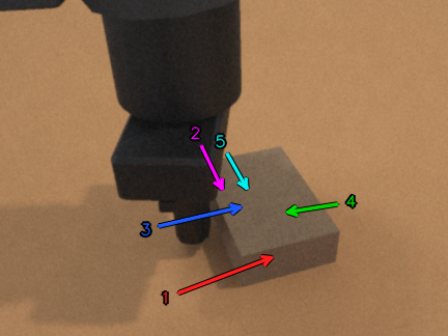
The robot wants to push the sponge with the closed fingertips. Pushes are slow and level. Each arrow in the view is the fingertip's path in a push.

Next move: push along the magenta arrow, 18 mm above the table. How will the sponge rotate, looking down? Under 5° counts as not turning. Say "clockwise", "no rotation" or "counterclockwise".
counterclockwise
